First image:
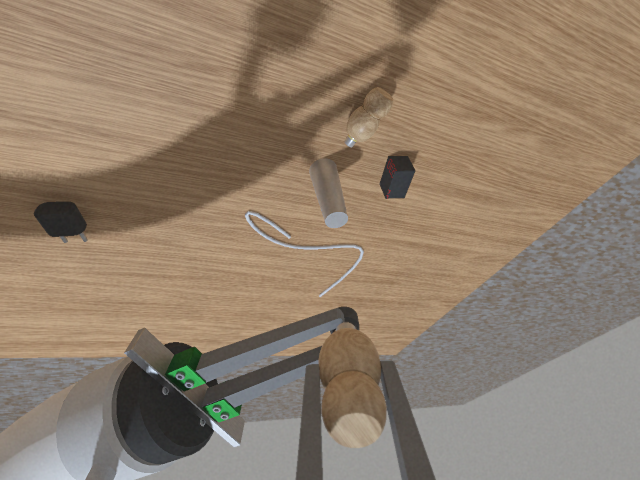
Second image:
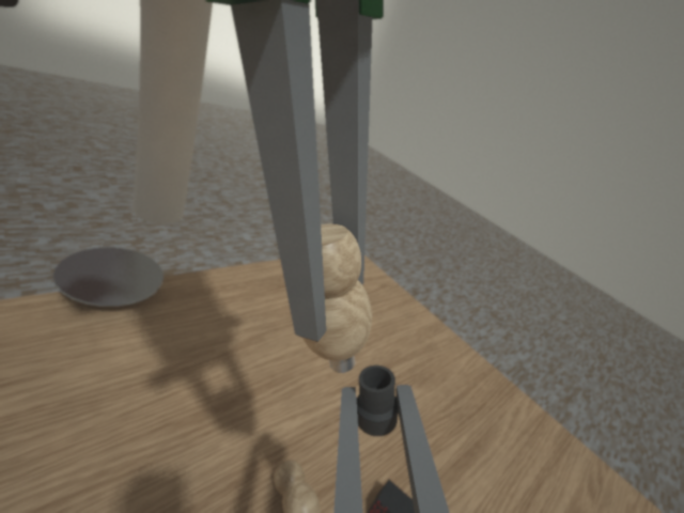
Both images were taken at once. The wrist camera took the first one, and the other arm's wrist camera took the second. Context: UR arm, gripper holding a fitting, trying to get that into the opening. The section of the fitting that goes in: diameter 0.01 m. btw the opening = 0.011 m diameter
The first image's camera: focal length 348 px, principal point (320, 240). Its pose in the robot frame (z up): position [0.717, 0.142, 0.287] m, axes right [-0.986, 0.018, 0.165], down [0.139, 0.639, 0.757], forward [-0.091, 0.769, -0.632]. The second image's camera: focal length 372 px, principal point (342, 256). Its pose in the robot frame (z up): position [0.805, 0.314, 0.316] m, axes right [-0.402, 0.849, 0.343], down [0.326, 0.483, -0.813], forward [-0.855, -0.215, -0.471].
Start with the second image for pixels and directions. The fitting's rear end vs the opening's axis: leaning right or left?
left
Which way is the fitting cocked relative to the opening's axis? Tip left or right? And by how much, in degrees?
right, 5 degrees
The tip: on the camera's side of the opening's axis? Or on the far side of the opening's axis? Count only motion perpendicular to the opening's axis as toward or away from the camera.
far side
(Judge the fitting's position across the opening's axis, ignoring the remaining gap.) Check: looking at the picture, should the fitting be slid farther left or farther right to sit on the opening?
Farther right
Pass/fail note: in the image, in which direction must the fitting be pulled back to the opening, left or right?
Right
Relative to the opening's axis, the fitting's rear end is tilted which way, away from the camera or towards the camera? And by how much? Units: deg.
away, 1 degree
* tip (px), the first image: (345, 330)
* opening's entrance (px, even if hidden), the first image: (346, 346)
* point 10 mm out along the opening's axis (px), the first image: (348, 361)
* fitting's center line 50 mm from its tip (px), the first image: (354, 418)
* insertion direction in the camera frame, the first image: [-0.03, -0.48, 0.87]
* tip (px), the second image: (342, 364)
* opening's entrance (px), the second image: (376, 378)
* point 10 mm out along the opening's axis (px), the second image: (376, 358)
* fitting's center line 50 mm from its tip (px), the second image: (323, 249)
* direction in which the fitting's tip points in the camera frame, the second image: [0.13, 0.89, 0.44]
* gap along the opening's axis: 2.4 mm
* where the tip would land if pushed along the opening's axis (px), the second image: (342, 368)
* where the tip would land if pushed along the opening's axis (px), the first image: (345, 326)
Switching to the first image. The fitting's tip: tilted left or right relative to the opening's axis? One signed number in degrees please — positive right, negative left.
1
